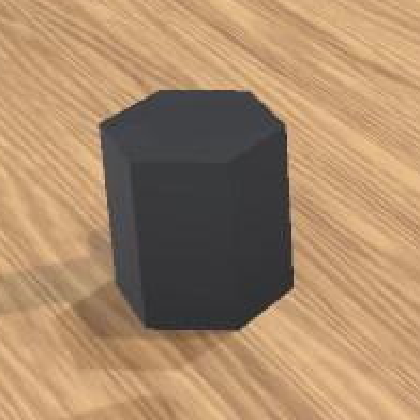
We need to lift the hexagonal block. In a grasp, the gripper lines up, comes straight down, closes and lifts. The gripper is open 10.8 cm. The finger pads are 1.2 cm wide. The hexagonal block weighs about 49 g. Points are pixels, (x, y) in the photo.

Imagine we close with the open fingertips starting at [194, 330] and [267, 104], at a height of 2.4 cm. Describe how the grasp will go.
It's held firmly, and lifts cleanly.
